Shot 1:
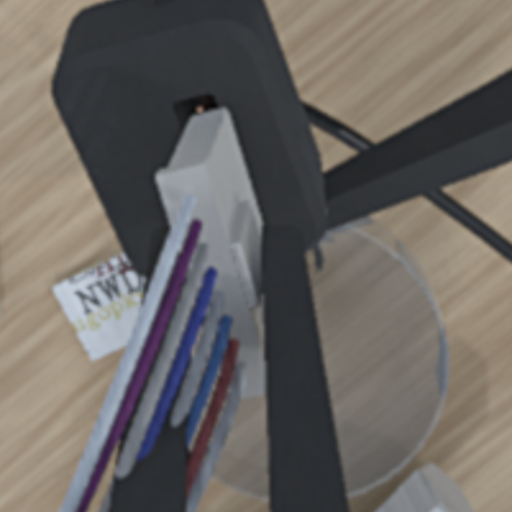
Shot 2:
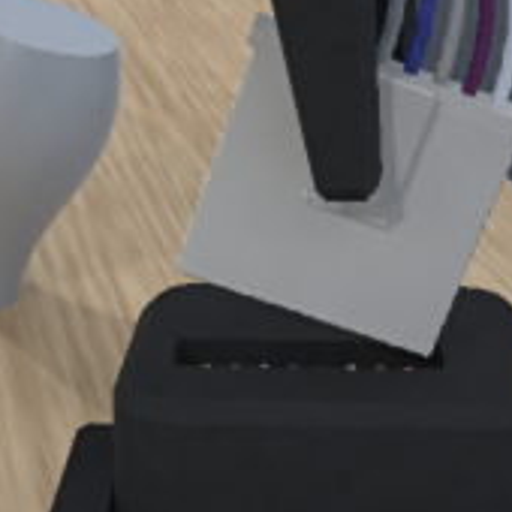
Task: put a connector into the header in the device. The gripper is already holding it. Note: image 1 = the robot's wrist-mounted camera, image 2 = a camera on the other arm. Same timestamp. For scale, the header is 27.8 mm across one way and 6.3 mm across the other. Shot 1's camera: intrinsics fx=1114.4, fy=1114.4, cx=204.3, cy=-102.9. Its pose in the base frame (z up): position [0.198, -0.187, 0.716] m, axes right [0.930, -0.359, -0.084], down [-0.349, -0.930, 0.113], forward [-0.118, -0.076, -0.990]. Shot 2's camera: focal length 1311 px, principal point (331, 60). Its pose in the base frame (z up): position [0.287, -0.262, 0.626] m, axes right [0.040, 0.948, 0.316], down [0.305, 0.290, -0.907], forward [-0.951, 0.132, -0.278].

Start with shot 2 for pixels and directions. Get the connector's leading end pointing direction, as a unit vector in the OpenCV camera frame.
[-0.34, 0.91, 0.25]
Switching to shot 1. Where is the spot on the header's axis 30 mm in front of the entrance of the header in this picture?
(215, 331)
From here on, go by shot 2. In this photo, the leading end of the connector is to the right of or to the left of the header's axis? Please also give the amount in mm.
1 mm left
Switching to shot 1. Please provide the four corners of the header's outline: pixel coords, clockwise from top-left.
(170, 102), (212, 91), (272, 240), (232, 249)
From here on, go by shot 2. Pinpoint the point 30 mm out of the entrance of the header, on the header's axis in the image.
(311, 71)
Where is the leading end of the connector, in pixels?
(303, 303)
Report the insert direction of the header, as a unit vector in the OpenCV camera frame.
[-0.01, 0.97, 0.23]
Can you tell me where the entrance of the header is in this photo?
(308, 353)
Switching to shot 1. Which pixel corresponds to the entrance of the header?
(222, 173)
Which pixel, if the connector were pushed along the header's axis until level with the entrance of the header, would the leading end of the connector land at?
(237, 173)
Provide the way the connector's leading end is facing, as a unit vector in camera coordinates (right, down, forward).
[0.12, -0.10, 0.99]
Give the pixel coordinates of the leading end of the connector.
(236, 202)
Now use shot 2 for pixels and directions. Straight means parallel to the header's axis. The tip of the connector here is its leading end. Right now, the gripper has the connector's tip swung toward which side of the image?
Left
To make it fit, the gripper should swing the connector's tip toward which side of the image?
Right
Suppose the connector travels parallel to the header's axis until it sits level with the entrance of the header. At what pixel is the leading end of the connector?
(302, 362)
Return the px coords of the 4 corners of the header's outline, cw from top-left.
(177, 338), (440, 342), (444, 369), (169, 365)
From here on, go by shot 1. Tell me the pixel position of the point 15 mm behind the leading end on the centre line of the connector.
(225, 245)
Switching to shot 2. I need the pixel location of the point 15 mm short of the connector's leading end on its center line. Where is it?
(354, 171)
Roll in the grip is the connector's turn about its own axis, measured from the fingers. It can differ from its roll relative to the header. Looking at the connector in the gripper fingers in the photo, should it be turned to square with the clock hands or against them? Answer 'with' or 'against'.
with
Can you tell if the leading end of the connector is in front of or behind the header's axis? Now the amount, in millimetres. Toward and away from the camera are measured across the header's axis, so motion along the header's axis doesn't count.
2 mm in front
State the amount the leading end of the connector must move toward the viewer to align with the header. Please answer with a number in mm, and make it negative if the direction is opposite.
-2
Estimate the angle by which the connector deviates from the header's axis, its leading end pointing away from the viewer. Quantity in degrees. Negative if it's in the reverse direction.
2
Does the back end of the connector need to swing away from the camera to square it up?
Yes
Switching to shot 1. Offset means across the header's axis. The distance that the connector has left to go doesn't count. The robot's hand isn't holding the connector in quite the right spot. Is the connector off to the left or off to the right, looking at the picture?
It's off to the right.
